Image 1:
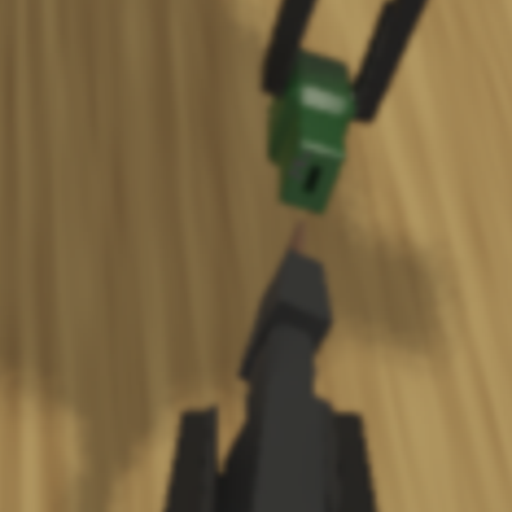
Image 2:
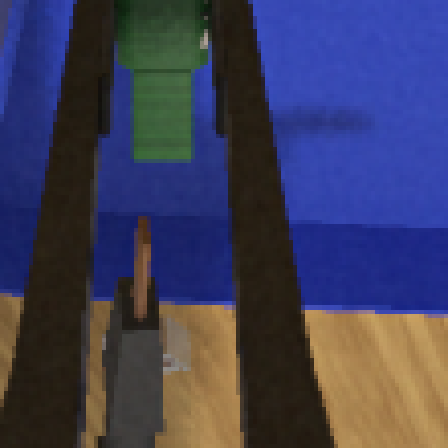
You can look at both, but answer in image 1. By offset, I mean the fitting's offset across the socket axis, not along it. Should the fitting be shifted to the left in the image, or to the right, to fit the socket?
It should be shifted to the right.
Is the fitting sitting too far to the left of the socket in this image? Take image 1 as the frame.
Yes
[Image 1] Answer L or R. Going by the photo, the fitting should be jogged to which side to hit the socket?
R
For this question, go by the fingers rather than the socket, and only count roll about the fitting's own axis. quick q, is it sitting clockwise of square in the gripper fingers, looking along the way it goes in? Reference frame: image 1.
yes
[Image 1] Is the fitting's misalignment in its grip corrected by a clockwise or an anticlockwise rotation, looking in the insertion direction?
Anticlockwise
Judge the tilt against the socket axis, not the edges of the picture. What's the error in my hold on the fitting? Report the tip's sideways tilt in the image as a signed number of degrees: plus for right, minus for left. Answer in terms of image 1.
3°
